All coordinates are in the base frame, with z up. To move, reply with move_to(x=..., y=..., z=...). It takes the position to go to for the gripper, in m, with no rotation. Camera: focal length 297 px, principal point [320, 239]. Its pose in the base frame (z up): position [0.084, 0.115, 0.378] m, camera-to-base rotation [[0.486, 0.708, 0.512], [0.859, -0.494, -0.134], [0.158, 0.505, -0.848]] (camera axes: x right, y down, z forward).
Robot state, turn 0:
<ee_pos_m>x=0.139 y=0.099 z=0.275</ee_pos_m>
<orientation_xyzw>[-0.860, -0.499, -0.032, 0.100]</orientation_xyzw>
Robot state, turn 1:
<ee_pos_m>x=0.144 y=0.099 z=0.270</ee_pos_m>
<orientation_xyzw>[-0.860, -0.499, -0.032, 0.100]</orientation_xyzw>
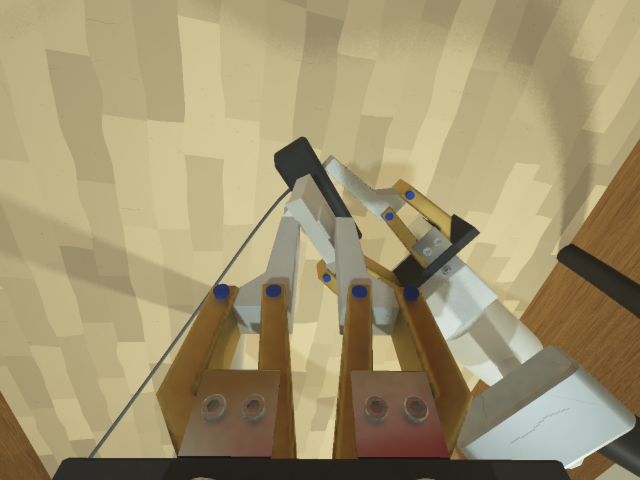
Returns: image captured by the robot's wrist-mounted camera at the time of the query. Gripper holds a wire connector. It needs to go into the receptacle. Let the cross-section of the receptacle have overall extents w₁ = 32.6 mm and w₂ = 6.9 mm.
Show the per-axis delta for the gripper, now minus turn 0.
x=0.005 y=0.000 z=-0.005
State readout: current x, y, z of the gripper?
x=0.144 y=0.099 z=0.270
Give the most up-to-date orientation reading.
[-0.860, -0.499, -0.032, 0.100]
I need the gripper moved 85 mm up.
move_to(x=0.144, y=0.099, z=0.355)
